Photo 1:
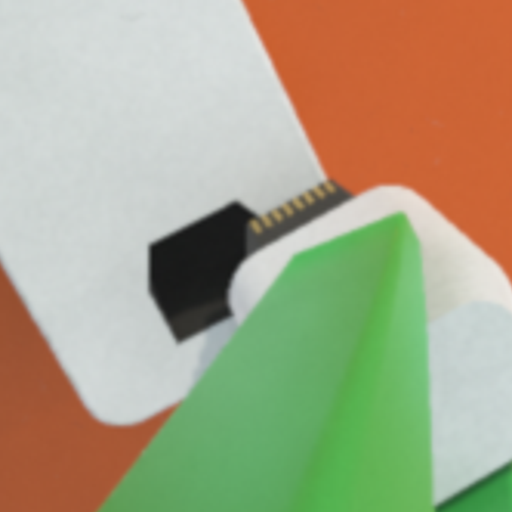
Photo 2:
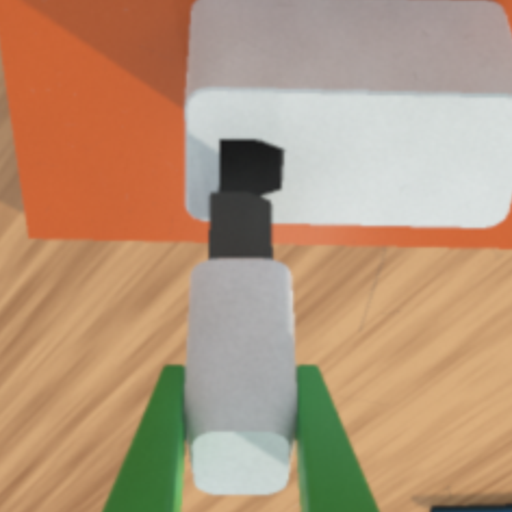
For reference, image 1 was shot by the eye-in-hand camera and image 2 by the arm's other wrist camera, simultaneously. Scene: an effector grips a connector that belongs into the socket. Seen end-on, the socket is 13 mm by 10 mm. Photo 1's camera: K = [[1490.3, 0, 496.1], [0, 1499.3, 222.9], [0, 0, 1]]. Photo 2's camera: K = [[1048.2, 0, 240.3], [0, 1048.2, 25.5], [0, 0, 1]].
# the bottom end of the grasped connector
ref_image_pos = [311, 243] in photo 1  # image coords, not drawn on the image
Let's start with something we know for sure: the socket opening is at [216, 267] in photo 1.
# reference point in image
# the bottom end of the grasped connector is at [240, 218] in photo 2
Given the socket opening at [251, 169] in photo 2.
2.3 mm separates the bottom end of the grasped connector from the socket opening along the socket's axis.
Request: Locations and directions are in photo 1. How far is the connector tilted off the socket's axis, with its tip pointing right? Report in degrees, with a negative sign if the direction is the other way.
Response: 0
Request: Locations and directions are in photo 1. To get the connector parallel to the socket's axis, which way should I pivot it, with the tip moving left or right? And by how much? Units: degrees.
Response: 0 degrees
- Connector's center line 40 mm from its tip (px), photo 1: [434, 404]
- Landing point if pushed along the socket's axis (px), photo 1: [305, 236]
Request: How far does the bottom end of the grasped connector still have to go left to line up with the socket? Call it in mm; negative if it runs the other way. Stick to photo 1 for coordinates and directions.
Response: 9
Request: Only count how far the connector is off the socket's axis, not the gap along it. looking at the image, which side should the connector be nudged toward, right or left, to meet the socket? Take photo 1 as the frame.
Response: left
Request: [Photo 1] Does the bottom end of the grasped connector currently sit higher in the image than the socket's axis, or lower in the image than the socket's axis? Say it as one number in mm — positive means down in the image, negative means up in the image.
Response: -2
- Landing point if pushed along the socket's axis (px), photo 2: [240, 206]
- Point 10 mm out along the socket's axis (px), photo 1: [234, 301]
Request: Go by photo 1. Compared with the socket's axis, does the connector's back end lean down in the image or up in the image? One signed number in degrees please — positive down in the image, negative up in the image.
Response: 0
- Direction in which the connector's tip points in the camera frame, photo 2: [0.00, -0.62, 0.79]
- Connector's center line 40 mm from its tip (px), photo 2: [240, 454]
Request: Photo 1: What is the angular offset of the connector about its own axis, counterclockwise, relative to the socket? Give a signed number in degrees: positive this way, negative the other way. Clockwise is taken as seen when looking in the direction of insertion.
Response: 2
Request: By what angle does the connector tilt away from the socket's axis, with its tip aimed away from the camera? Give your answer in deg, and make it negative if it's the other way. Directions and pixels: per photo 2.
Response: 0
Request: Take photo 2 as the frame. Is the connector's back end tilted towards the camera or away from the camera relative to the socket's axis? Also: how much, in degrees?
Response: 0 degrees
